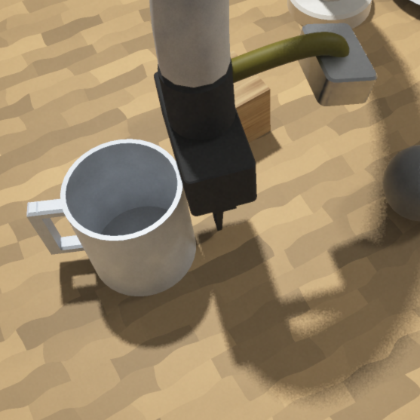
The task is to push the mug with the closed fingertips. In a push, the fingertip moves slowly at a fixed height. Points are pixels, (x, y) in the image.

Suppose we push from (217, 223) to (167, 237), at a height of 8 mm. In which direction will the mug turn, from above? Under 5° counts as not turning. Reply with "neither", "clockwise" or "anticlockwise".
neither
